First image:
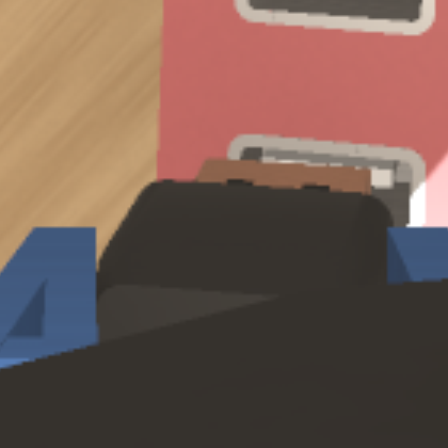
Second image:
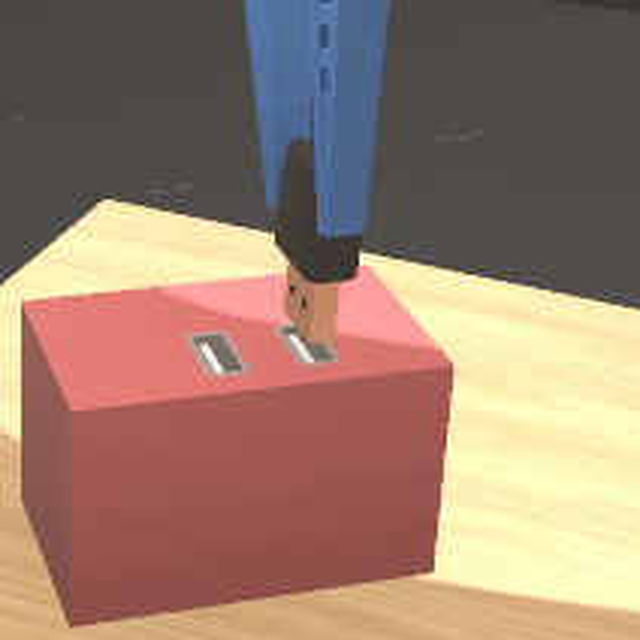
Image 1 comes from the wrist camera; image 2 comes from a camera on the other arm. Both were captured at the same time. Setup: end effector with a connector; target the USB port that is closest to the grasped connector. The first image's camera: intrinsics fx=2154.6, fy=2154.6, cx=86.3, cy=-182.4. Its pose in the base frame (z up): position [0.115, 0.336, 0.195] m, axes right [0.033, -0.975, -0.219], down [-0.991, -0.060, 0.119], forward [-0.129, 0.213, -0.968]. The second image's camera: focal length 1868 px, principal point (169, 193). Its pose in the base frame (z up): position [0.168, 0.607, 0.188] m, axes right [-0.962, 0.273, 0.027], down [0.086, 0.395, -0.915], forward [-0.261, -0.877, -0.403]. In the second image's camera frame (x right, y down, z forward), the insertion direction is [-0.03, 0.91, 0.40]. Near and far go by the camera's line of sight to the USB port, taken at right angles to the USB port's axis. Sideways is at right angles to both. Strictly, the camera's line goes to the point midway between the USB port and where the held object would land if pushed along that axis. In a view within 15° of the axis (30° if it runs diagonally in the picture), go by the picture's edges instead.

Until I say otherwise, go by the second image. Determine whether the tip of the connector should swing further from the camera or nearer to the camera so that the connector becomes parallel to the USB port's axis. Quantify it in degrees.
Further, 0.5°

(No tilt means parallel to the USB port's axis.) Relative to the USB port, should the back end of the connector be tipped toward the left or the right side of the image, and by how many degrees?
Toward the left side, 1.6 degrees

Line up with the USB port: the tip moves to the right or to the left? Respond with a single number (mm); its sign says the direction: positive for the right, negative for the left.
-0.1

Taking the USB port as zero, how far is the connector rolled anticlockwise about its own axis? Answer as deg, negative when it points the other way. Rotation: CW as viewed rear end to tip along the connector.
1.8

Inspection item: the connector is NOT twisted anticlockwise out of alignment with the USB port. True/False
False

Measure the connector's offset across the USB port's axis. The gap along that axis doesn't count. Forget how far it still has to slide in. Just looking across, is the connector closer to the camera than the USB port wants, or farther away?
closer

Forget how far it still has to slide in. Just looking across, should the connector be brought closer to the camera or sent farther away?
farther away
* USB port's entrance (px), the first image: (324, 187)
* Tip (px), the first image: (287, 191)
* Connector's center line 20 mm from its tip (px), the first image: (245, 291)
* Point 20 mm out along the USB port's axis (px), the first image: (290, 275)
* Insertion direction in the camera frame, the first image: [0.22, -0.12, 0.97]
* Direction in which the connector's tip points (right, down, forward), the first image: [0.22, -0.15, 0.96]
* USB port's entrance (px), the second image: (306, 343)
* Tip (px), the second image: (308, 326)
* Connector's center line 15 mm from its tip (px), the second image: (316, 243)
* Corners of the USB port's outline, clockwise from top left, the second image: (279, 327), (308, 324), (334, 359), (304, 363)
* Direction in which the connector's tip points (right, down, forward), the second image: [-0.06, 0.92, 0.40]
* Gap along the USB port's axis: 4.4 mm
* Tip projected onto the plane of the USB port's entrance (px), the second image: (306, 350)
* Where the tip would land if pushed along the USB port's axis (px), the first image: (295, 175)
